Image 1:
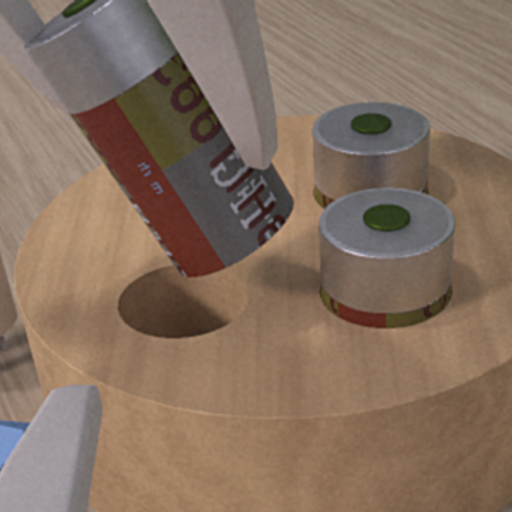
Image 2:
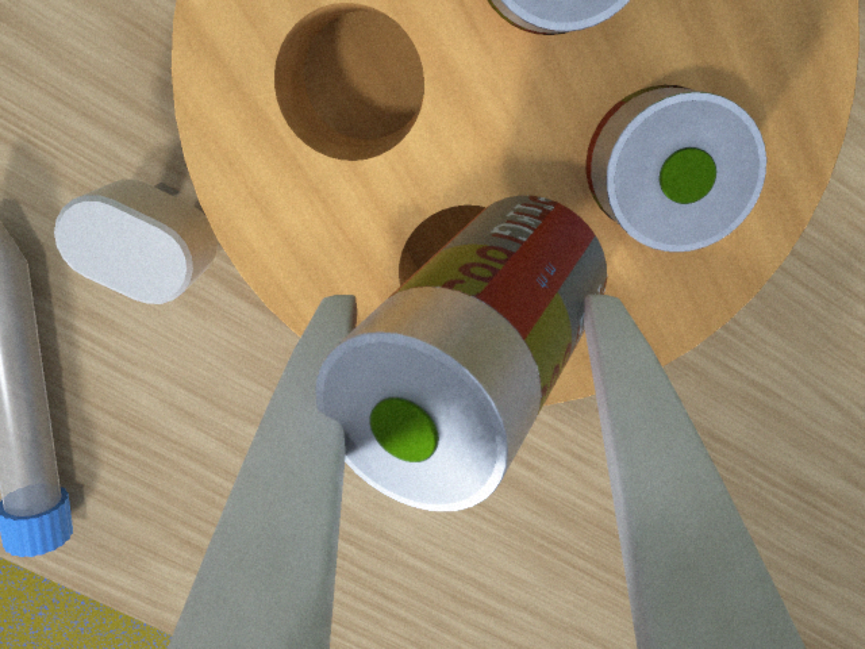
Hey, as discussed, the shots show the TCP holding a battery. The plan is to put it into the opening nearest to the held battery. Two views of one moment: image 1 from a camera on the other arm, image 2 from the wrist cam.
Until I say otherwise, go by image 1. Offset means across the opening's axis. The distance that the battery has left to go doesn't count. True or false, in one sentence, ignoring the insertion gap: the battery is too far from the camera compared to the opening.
False, it is not too far from the camera.
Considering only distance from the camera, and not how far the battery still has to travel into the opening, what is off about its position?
It is too close to the camera
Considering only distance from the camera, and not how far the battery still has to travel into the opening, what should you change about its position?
Move it farther from the camera
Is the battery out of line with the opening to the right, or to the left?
right
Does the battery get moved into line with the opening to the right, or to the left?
left
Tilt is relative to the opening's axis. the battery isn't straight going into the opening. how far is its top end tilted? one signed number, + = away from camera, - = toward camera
+8.8°
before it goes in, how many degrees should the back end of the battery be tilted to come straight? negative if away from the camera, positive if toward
+8.8°
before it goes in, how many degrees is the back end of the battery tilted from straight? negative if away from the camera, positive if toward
-8.8°
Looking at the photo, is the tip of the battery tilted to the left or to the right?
To the right.
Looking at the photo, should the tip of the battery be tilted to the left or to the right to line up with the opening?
To the left.
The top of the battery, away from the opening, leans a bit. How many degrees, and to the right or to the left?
25.5° to the left
